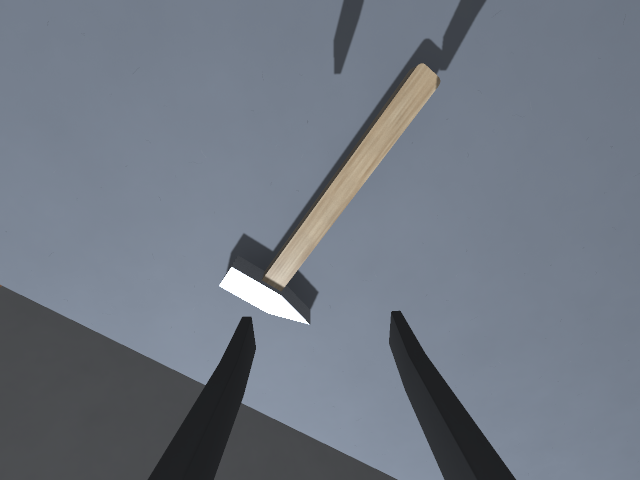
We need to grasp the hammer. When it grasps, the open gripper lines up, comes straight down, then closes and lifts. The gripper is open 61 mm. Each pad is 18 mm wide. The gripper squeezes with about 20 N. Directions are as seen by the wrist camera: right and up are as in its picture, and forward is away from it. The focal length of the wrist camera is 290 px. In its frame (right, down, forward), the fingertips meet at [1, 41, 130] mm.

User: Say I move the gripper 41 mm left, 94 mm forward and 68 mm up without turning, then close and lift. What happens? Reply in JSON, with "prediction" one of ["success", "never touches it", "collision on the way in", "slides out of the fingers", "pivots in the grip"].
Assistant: {"prediction": "collision on the way in"}
